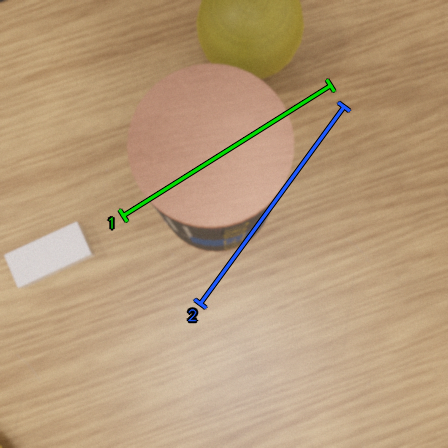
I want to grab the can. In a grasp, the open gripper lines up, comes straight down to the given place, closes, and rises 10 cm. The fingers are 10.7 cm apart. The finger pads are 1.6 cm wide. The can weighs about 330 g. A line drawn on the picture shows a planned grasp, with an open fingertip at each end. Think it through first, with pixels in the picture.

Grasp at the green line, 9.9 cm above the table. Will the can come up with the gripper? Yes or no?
Open fingertips: [123, 215] and [330, 85]
Way in: clear.
The fingers overlap it by 2.3 cm from their tips.
Width at the pads: 6.6 cm
Once gripped, the pads press on it head-on.
Weight: about 330 g
Center of mass: [213, 175], 0.1 cm horizontally from the middle of where it's gripped
The pads can hold that.
Answer: Yes
